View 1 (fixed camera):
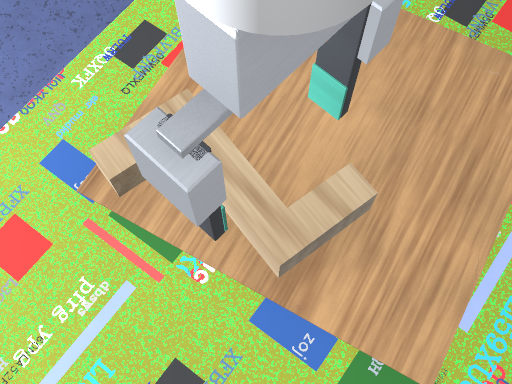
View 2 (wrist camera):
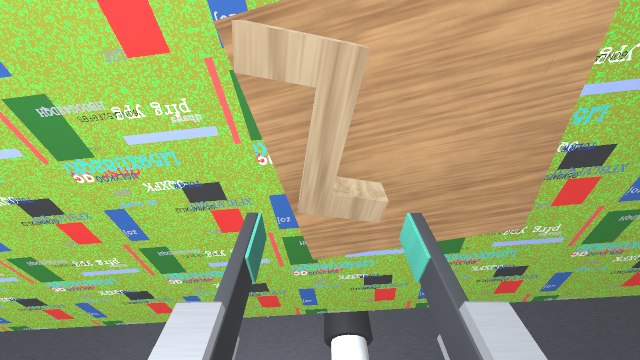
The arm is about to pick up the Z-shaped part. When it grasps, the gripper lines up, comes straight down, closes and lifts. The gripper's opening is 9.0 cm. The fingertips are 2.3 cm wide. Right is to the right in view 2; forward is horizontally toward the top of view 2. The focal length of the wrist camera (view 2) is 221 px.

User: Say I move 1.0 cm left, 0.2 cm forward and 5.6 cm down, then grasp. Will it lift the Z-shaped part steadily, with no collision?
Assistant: Yes.

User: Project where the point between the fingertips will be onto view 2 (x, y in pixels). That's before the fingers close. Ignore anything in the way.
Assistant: (318, 174)

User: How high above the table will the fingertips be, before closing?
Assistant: 2.4 cm
